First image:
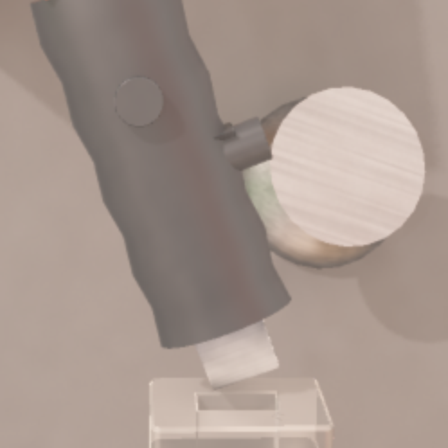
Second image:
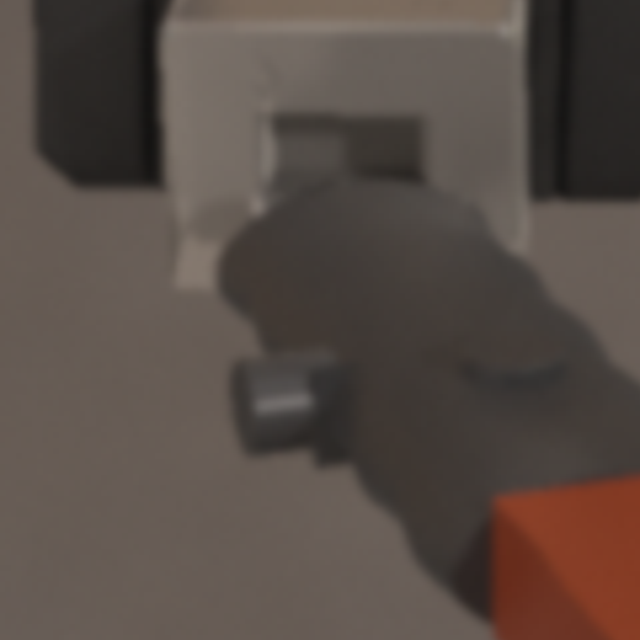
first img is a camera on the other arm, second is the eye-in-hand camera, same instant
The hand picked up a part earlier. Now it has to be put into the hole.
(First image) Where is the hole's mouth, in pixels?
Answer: (237, 400)
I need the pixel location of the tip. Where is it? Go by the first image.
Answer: (245, 372)
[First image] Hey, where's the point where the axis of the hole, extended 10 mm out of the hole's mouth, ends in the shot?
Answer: (238, 308)
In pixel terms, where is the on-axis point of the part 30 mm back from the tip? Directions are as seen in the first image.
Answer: (142, 103)
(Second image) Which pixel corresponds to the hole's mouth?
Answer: (343, 162)
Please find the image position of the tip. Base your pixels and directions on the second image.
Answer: (322, 219)
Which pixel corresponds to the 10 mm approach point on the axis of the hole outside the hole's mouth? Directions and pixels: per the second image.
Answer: (327, 233)
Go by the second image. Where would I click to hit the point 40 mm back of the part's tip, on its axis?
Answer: (583, 530)
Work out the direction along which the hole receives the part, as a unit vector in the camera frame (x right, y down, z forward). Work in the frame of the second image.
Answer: [0.01, -0.40, 0.91]
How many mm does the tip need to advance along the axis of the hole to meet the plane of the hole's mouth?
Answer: 2 mm
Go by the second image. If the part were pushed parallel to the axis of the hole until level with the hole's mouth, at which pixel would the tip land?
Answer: (326, 203)
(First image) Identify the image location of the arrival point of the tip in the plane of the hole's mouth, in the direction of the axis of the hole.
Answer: (244, 393)
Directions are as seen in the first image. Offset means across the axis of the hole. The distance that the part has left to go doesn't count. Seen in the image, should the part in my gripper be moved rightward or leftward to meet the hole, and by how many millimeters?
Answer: Leftward, 1 mm
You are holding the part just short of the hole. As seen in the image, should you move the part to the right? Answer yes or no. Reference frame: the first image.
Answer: No
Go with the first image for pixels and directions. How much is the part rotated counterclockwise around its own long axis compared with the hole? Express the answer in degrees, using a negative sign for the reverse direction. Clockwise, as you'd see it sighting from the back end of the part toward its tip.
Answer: 0
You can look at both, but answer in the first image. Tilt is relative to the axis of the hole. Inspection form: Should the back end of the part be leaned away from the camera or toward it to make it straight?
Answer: The back end should be leaned 2° away from the camera.
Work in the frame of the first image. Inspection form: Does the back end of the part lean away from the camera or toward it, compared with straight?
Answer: The back end leans 2° toward the camera.
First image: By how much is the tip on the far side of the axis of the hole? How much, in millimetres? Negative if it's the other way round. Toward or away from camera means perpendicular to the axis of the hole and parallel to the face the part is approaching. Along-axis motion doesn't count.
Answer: 2
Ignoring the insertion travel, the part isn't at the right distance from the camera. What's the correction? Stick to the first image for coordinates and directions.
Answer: Bring it closer to the camera.
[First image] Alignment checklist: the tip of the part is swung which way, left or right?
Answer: right
